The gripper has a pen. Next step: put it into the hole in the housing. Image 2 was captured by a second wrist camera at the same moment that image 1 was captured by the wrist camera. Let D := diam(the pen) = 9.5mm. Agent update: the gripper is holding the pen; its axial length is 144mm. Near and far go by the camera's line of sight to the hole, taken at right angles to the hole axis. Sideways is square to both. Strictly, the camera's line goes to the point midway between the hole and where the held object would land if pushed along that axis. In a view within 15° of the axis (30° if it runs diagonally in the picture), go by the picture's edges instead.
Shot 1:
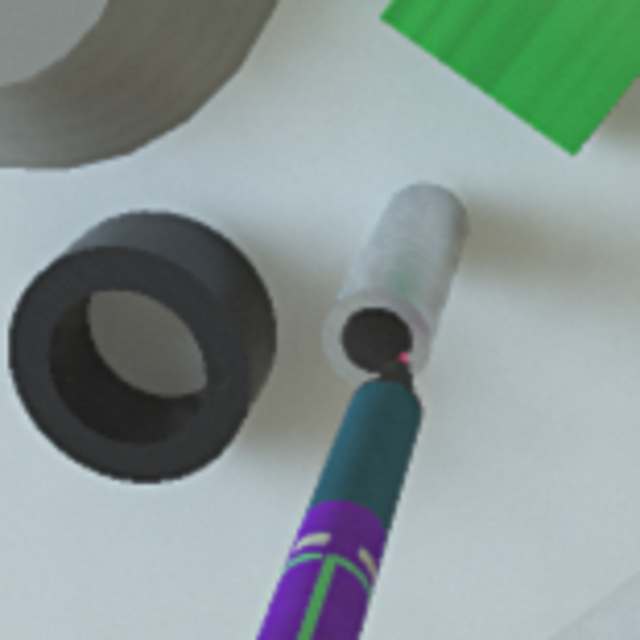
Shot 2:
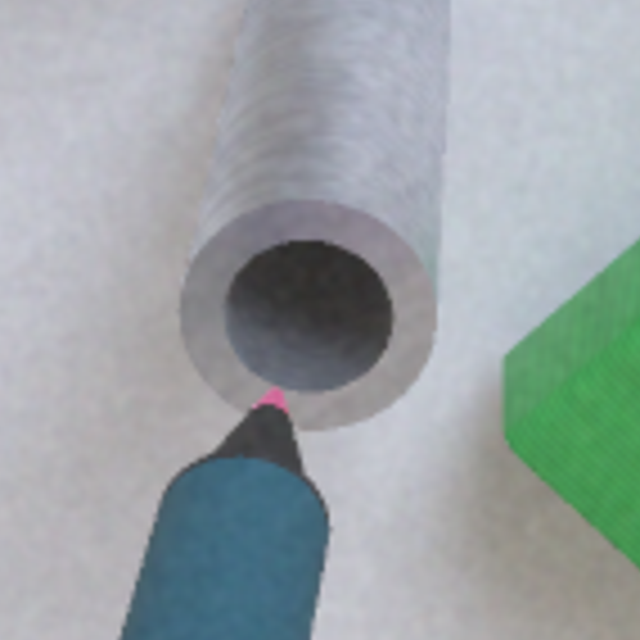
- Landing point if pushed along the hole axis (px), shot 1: x=407, y=349
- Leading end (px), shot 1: x=405, y=356
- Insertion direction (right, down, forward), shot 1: [0.03, -0.33, 0.94]
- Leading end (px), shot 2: x=275, y=395
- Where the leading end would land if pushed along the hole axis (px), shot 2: x=278, y=377
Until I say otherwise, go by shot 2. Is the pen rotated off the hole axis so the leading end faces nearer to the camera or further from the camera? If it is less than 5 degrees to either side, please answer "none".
none
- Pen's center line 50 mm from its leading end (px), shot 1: x=336, y=556
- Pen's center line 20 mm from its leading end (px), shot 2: x=236, y=557
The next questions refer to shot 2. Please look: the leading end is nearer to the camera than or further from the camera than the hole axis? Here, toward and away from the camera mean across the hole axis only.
Further
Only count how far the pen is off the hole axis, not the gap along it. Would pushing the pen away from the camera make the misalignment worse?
Yes
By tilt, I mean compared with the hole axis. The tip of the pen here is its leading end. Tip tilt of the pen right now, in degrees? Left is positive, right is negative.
-2°
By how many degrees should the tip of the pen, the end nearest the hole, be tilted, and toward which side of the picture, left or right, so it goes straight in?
2° to the left
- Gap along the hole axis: 2.4 mm
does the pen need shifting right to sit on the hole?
yes
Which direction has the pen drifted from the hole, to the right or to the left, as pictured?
It has drifted to the left.
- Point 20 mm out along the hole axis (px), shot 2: x=287, y=475
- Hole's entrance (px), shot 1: x=376, y=340
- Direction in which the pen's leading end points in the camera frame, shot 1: [0.04, -0.37, 0.93]
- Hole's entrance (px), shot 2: x=308, y=317
